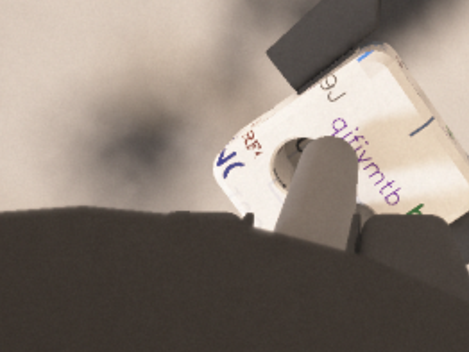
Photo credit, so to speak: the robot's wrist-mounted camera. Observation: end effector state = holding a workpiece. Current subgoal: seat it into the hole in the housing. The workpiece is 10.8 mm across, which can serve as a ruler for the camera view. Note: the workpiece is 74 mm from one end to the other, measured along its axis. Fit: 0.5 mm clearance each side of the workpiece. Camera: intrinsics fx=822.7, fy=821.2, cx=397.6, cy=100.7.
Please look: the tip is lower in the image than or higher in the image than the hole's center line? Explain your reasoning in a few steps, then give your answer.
Tip at (329, 164), hole at (303, 167)
Gap along the axis ≈ 8.4 mm
Pushed straight in, it lands at (332, 153)
Its miss has a component of 13.9 px up in the image
Scale that way ≈ 5.02 px/mm
Offset = 13.9 / 5.02 = 2.8 mm
Final answer: Higher
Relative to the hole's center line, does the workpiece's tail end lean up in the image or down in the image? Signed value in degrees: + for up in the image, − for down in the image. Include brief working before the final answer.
Tip at (329, 164)
30 mm back along its center line: (318, 213)
If it were straight, that would be at (313, 214)
The difference has a component of 0.5 px up in the image
At about 6.52 px/mm, that's 0.5 / 6.52 = 0.1 mm
Its tail end leans asin(0.1 / 30) = 0° that way
Final answer: 0
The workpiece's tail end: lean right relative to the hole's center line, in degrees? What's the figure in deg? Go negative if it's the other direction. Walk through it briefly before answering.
Tip at (329, 164)
30 mm back along its center line: (318, 213)
If it were straight, that would be at (313, 214)
The difference has a component of 5.0 px right
At about 6.79 px/mm, that's 5.0 / 6.79 = 0.7 mm
Its tail end leans asin(0.7 / 30) = 1° that way, so its tip points left
Final answer: 1
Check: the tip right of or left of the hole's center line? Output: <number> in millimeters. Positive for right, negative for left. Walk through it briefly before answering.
Tip at (329, 164), hole at (303, 167)
Gap along the axis ≈ 8.4 mm
Pushed straight in, it lands at (332, 153)
Its miss has a component of 29.8 px right
Scale that way ≈ 5.17 px/mm
Offset = 29.8 / 5.17 = 5.8 mm
Final answer: 5.8
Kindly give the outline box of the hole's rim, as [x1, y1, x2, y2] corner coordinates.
[272, 138, 333, 197]
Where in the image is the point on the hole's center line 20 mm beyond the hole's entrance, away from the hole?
(290, 197)
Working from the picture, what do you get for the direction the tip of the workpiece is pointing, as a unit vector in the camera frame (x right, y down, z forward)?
[-0.03, -0.17, 0.99]
